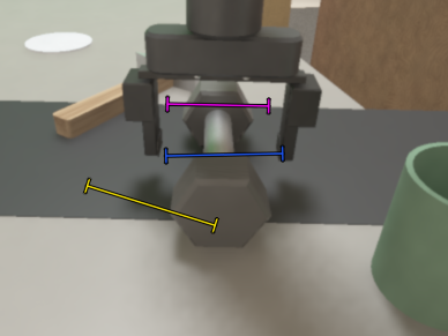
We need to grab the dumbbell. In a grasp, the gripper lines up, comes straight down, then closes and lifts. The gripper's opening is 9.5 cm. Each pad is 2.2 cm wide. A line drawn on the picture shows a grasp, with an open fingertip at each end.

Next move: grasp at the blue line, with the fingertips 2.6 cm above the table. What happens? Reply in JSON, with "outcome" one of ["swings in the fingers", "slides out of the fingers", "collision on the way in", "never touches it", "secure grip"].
{"outcome": "secure grip"}
